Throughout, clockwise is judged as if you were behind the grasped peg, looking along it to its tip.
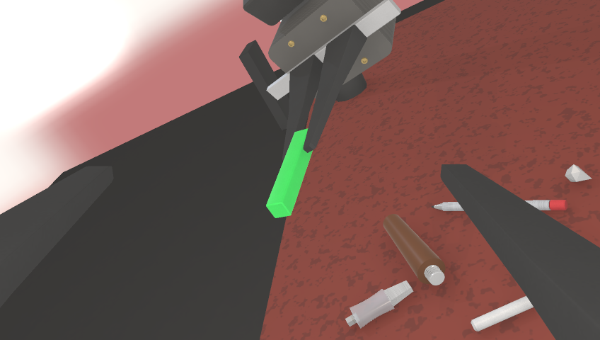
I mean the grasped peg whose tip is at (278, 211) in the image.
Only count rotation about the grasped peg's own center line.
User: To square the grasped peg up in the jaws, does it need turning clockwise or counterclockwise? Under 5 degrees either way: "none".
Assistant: clockwise
